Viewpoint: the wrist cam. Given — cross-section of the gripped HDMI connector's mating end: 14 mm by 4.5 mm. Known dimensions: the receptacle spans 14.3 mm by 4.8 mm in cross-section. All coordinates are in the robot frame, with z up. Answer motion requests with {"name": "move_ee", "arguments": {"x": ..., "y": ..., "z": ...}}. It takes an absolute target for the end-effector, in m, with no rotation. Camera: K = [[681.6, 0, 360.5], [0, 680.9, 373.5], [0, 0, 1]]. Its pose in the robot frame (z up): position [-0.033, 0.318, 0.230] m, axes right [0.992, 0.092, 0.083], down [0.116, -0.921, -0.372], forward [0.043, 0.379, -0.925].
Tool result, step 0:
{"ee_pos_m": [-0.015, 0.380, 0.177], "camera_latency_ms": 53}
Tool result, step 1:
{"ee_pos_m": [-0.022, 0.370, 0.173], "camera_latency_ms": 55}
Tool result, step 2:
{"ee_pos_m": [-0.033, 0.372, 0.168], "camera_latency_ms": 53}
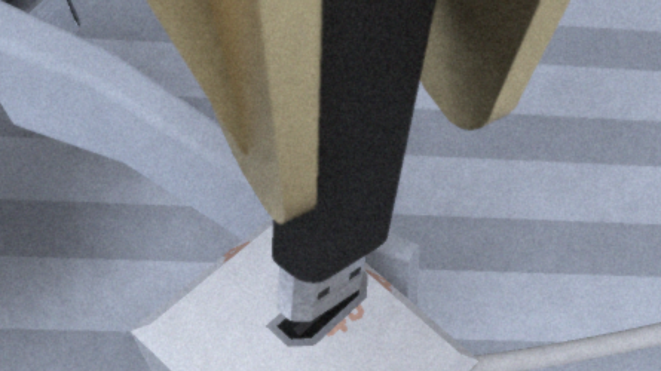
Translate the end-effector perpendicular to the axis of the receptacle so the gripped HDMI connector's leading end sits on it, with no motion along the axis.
{"name": "move_ee", "arguments": {"x": -0.033, "y": 0.372, "z": 0.168}}
